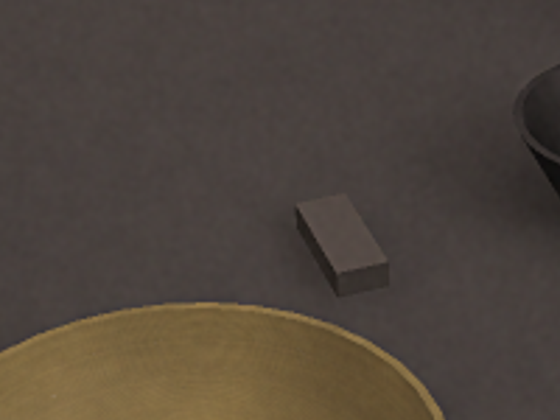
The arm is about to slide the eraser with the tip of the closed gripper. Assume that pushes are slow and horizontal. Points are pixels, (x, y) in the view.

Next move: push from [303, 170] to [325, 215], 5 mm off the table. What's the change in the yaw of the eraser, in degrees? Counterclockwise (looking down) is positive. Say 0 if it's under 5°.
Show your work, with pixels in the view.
In the view, it goes mostly down.
The center of mass is at [341, 244].
The push's line passes through the center of mass.
Pushing down, through the center of mass, slides it with almost no turn.
Answer: 0
